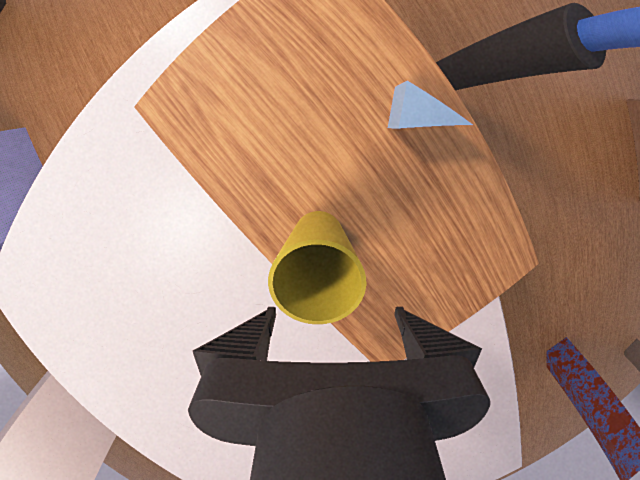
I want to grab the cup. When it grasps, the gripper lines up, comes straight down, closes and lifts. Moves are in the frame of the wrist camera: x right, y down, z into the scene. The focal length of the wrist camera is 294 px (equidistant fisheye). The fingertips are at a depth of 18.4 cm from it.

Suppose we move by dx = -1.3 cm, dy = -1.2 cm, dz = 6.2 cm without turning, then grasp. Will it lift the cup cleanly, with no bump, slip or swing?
Yes

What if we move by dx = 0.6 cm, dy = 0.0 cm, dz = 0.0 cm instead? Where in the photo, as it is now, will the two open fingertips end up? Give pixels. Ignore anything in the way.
(285, 311) and (403, 310)

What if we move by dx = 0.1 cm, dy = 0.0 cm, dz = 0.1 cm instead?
(277, 310) and (395, 310)
